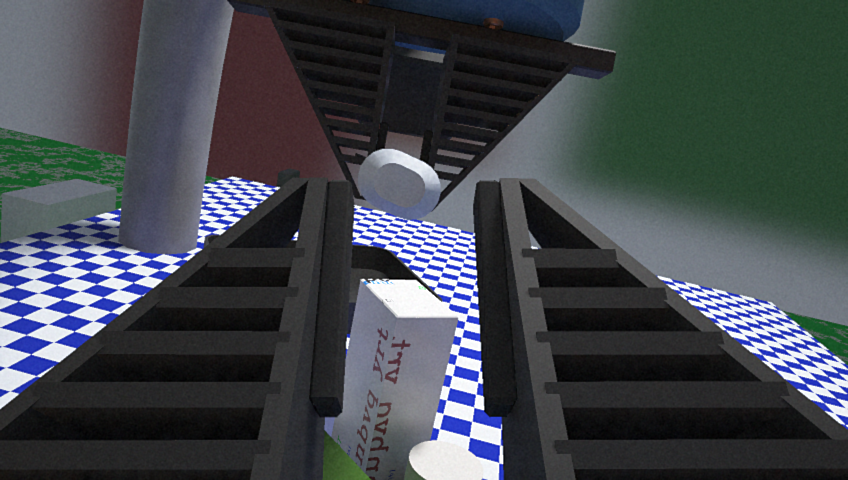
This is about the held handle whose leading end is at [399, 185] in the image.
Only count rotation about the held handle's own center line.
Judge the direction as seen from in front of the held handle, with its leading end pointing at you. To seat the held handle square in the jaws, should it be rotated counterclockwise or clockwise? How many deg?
Counterclockwise, 15.0 degrees

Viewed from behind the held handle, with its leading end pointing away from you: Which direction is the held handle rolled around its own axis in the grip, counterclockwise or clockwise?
Counterclockwise

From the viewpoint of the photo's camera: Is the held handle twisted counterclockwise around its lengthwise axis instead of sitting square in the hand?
No
